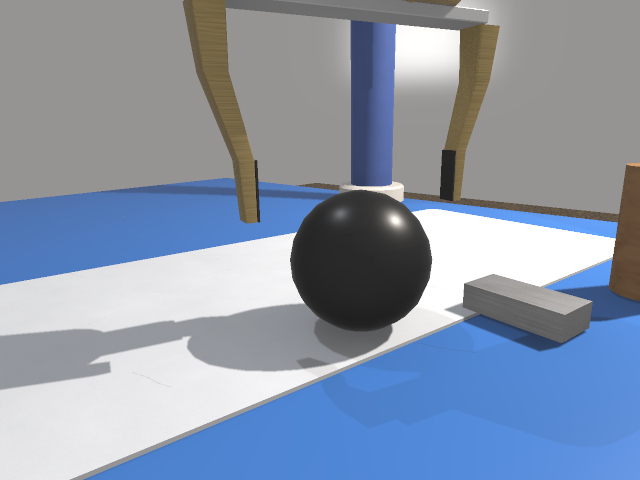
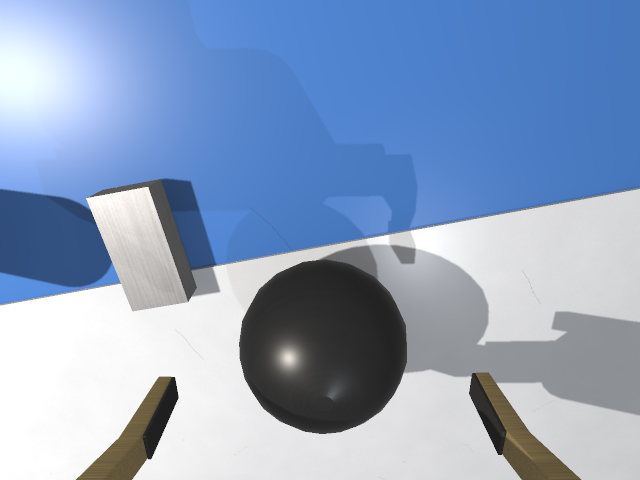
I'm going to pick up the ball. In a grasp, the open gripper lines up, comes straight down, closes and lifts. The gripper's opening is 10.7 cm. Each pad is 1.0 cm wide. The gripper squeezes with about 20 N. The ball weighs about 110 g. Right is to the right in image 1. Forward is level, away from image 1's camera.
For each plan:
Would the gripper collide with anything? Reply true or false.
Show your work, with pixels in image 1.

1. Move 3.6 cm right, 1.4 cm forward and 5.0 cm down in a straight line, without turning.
Path of the gripper's tip: (360, 209) to (424, 293)
Height above the table: 6.1 cm to 1.1 cm
After 3.1 cm, a finger hits the ball at (295, 265).
Answer: true
